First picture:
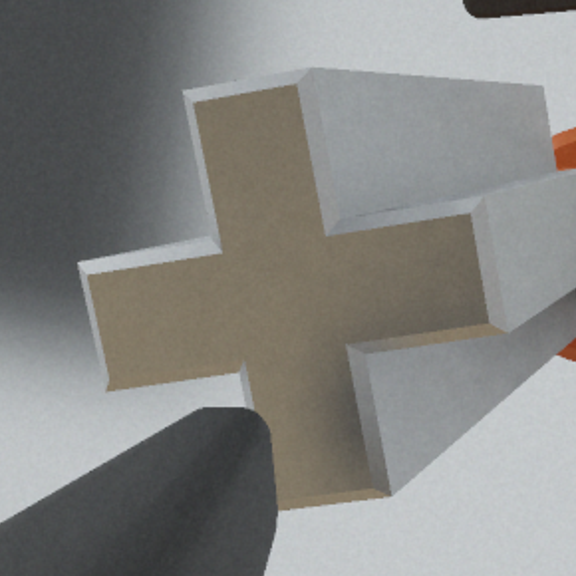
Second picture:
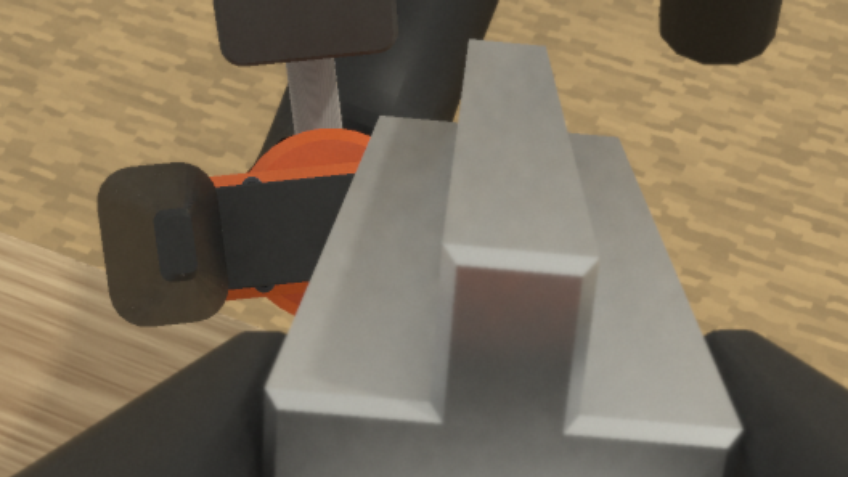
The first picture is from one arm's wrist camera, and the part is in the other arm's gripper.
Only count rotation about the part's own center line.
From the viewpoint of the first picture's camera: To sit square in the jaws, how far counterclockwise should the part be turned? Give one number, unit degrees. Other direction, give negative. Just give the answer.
-5
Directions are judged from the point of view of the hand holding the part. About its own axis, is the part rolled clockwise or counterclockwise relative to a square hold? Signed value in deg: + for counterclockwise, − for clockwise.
-5
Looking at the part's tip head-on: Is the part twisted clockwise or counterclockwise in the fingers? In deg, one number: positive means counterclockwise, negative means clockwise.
5
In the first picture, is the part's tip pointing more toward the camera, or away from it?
Toward
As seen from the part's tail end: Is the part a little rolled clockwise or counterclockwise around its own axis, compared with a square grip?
Clockwise
